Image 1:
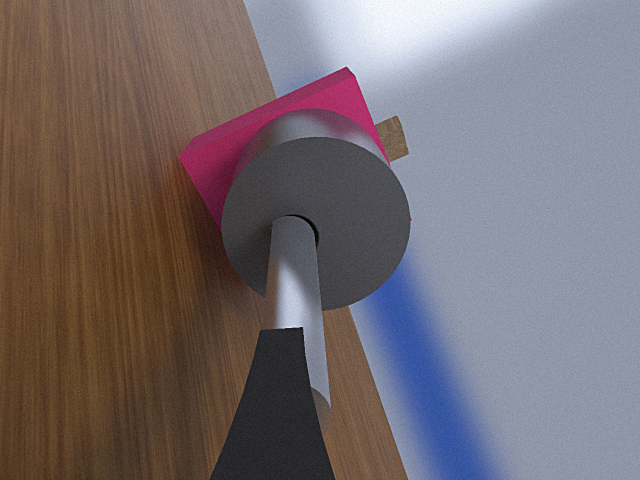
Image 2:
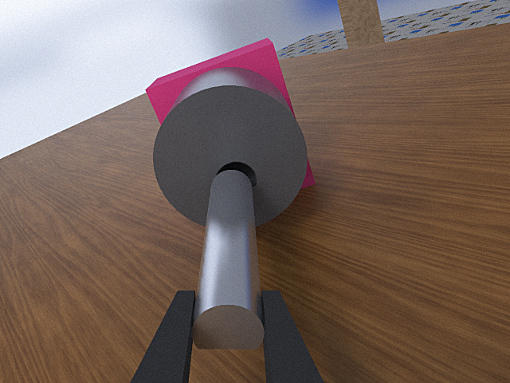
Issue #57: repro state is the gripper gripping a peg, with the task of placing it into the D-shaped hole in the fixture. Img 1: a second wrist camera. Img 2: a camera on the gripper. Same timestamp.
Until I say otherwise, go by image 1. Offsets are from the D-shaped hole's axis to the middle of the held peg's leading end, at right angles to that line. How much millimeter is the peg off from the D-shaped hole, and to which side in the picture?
2 mm to the left
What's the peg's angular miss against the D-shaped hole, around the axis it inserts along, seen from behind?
21 degrees clockwise
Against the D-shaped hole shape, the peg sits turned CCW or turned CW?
CW
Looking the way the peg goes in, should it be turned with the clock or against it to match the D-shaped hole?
Against it
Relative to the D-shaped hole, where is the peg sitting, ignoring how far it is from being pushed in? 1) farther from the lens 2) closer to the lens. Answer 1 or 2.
2
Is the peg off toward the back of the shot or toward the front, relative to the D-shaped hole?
Toward the front
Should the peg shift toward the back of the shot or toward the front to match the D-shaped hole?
Toward the back
